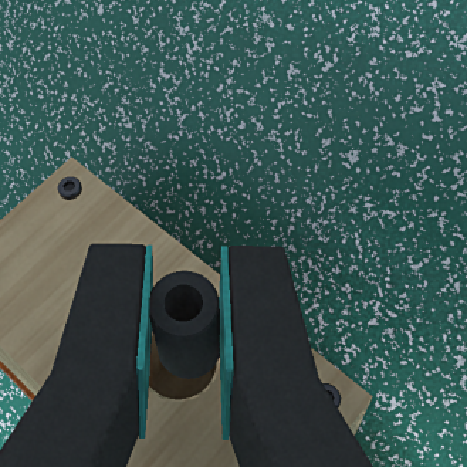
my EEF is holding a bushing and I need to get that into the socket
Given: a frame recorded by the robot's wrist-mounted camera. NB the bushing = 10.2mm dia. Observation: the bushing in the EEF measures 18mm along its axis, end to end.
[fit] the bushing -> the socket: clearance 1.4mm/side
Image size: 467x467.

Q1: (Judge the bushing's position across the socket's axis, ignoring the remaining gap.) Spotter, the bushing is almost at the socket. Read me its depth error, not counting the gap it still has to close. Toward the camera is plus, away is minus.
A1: +2 mm

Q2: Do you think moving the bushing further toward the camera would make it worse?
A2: Yes

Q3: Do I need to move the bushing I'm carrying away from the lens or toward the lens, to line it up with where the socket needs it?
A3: I need to move it away from the lens.

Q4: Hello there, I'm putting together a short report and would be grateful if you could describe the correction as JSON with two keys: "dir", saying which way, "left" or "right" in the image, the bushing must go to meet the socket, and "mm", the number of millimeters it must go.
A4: {"dir": "left", "mm": 2}

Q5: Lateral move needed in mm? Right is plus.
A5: -2 mm
